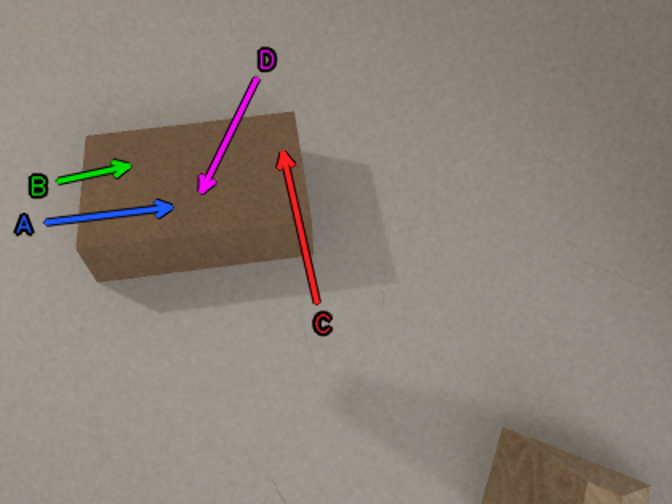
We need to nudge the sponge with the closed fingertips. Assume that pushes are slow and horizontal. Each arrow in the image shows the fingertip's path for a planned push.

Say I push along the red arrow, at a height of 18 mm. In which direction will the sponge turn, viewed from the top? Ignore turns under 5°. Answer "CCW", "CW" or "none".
CCW
